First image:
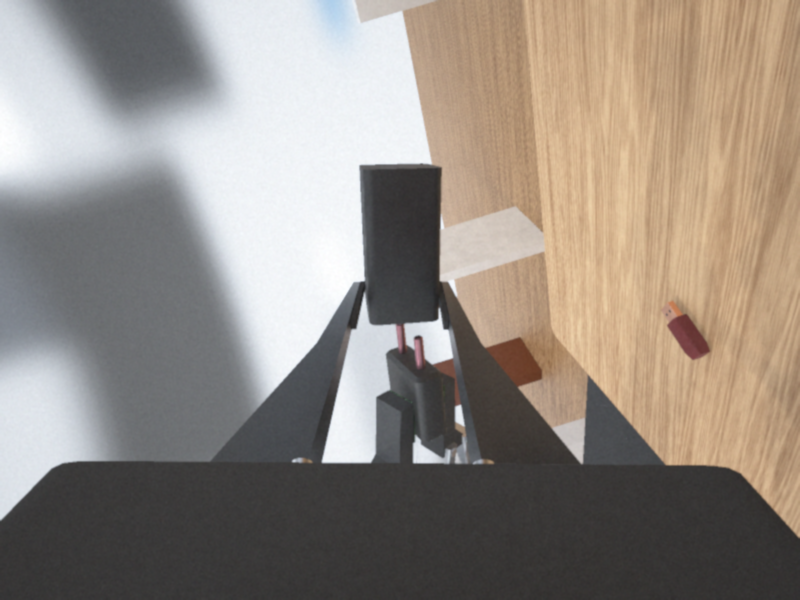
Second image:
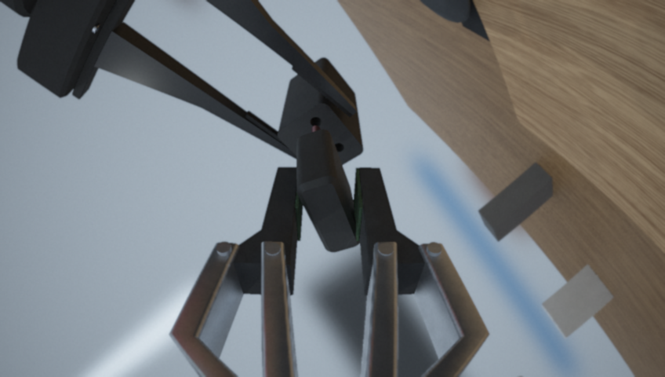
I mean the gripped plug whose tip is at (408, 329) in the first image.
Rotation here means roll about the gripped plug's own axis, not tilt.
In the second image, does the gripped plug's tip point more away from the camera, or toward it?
away

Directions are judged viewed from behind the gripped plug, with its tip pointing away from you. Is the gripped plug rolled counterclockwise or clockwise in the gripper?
counterclockwise
